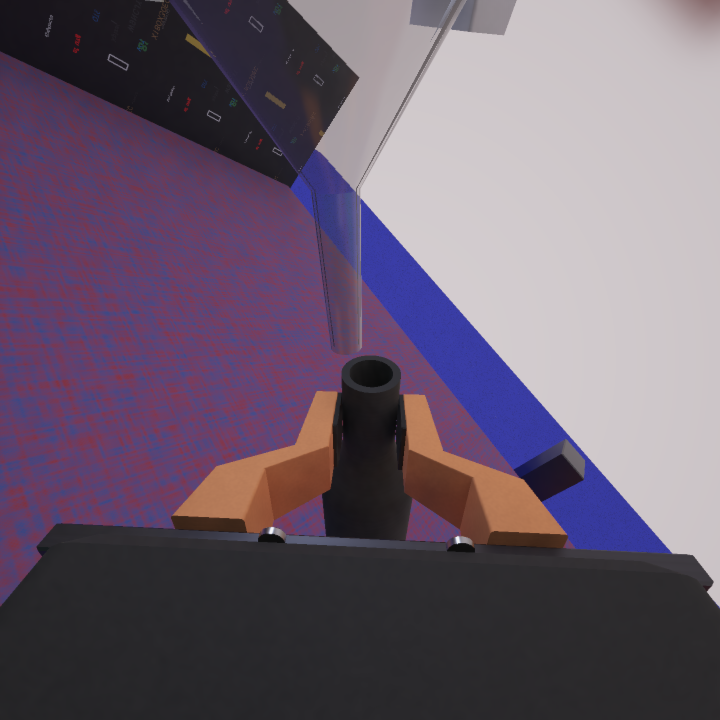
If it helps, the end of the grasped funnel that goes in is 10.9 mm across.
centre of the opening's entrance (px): (371, 372)
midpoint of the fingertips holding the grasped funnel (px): (319, 16)
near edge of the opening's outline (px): (371, 387)
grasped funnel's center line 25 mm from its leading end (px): (340, 259)
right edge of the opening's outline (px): (393, 373)
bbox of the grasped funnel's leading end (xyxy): [330, 338, 361, 355]
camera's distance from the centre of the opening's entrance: 10.9 cm
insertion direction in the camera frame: [-0.01, 0.80, 0.60]
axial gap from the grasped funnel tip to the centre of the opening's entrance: 10.9 mm
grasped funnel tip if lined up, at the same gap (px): (372, 343)
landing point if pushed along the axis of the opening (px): (346, 376)
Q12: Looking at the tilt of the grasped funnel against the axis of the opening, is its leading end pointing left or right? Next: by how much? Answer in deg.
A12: 2.5° right
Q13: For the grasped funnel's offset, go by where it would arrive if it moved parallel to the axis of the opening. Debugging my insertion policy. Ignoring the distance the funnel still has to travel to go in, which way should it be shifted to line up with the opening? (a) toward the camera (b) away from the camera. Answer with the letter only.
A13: b
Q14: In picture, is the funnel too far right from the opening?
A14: No
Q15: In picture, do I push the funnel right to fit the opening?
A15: Yes
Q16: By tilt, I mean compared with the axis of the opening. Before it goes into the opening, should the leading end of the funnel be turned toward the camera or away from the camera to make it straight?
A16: away
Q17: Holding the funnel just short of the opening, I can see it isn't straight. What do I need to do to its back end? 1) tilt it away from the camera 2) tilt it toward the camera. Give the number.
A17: 2
